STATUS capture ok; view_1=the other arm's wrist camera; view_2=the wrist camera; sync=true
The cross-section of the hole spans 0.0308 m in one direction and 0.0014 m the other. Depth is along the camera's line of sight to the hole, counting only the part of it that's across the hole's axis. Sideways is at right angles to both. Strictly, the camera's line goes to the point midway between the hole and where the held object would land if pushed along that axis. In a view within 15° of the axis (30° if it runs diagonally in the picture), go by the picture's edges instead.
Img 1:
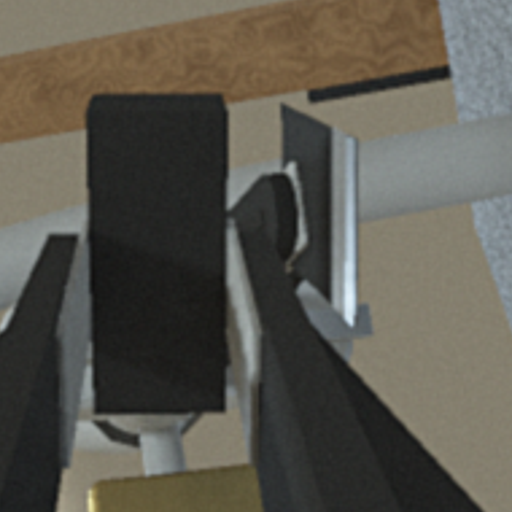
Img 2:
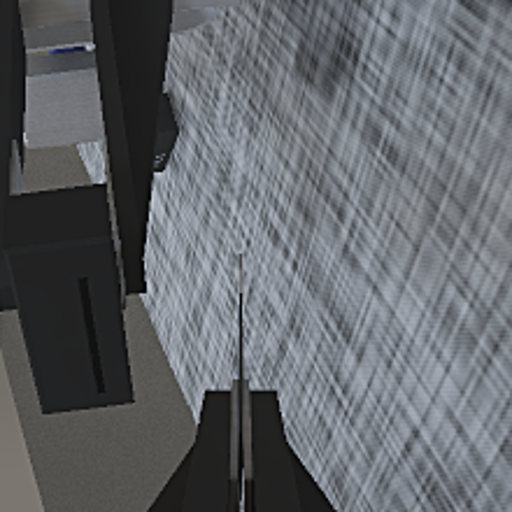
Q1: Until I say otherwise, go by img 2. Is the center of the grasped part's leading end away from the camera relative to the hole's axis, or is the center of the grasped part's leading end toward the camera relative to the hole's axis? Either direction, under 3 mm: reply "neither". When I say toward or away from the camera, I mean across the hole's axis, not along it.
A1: neither
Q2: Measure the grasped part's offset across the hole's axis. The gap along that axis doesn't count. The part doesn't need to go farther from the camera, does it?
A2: Yes, it does.
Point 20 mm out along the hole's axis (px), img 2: (101, 423)
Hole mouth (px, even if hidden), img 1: (179, 224)
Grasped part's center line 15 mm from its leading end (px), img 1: (324, 212)
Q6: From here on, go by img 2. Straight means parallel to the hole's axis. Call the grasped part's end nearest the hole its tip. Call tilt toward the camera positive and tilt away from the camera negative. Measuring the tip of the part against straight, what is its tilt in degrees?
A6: -2°
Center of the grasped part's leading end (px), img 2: (239, 317)
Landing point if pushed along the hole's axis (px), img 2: (237, 310)
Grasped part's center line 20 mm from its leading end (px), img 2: (240, 399)
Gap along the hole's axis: 1.7 mm
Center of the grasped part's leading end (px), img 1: (356, 235)
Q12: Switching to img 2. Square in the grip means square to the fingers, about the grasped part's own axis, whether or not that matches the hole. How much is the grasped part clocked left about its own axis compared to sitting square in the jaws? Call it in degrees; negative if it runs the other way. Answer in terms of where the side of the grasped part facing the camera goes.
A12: -1
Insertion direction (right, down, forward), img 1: [-0.02, 0.15, -0.99]
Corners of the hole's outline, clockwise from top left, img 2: (78, 279), (86, 278), (105, 394), (98, 395)
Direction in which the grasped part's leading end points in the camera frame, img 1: [0.16, 0.12, -0.98]
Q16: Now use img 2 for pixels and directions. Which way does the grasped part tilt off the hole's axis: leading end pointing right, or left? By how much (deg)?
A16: 10 deg right
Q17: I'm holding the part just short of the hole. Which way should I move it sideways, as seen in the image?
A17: Left.
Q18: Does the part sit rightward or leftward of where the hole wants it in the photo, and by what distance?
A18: Rightward, 27.3 mm
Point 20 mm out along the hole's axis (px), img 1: (176, 191)
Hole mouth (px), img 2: (92, 340)
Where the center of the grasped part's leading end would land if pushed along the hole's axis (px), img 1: (358, 238)
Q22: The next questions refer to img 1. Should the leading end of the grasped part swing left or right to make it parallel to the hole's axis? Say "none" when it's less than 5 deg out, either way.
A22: Left
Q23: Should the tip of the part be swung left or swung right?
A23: It should be swung left.
